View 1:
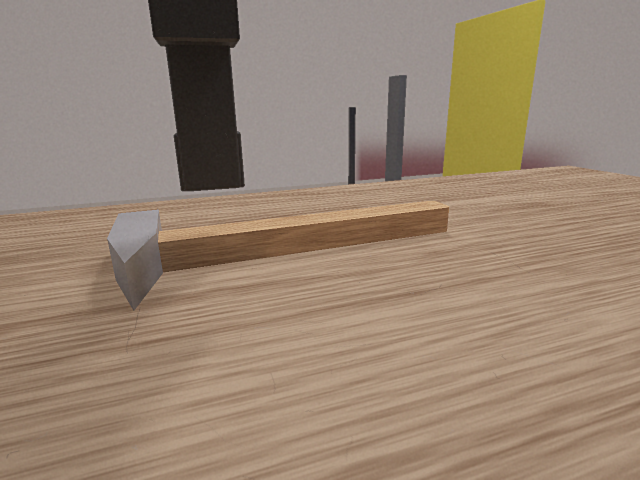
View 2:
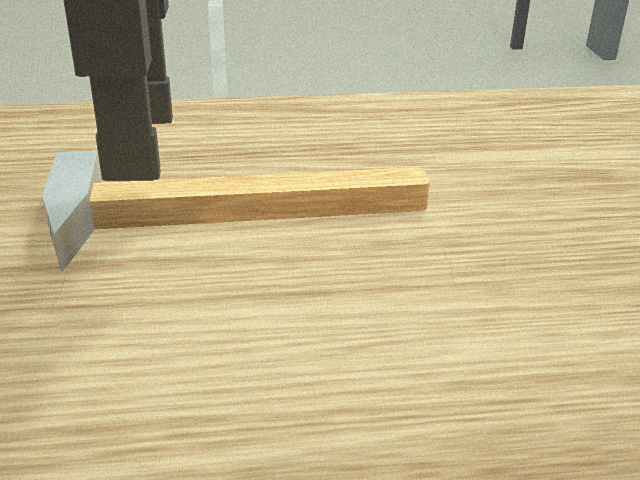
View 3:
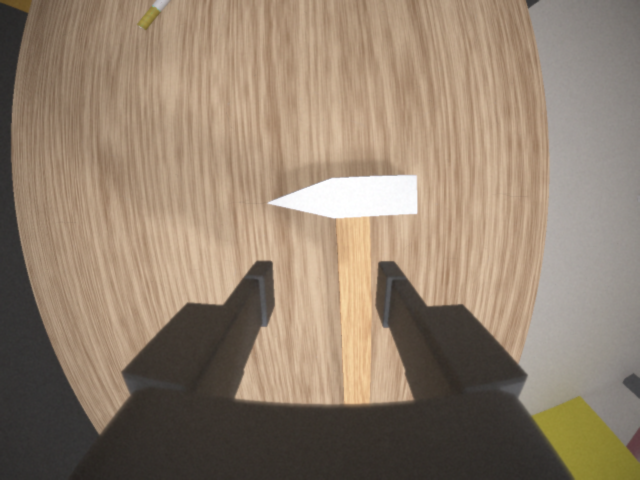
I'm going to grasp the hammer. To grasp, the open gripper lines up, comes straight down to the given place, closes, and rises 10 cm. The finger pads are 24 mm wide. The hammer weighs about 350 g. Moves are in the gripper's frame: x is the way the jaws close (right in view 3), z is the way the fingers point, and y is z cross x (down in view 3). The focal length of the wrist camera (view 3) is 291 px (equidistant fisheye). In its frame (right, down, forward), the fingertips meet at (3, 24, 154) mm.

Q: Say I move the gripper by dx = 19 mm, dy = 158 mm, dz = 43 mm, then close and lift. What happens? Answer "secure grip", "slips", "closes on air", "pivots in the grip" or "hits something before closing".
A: pivots in the grip

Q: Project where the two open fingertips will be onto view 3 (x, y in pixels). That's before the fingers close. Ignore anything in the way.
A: (314, 422) and (373, 421)

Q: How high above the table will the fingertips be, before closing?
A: 10 mm

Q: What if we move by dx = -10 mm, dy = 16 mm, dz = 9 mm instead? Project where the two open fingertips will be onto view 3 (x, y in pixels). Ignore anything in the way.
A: (261, 303) and (354, 304)

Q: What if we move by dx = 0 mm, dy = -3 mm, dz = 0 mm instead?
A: (273, 279) and (376, 279)

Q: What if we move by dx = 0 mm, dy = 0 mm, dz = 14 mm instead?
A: (278, 275) and (372, 275)

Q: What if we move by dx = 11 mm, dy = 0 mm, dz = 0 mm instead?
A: (294, 284) and (396, 284)
